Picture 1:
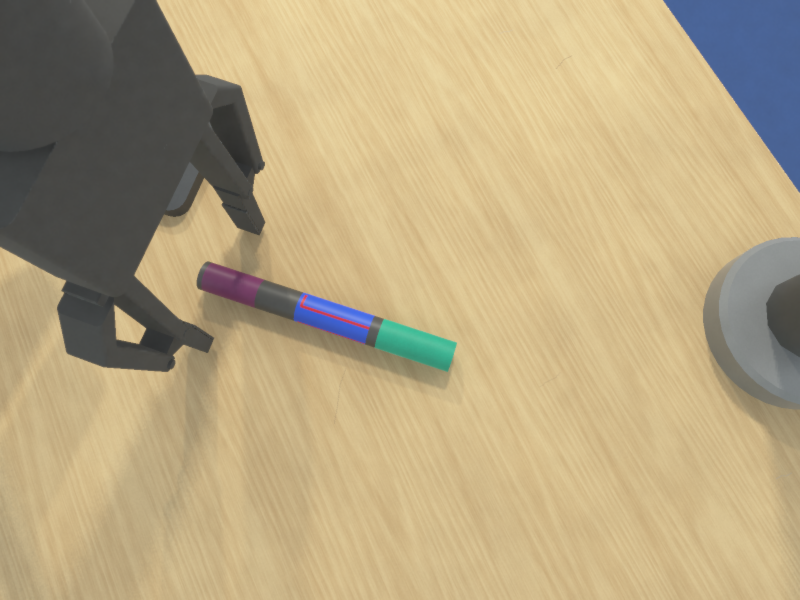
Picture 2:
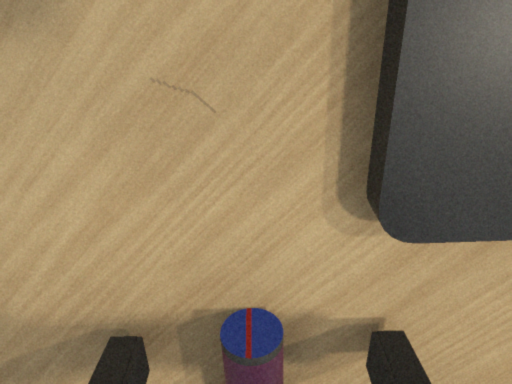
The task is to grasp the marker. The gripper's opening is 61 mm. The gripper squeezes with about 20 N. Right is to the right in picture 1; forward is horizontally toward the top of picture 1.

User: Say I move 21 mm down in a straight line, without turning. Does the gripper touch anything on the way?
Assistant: Yes.
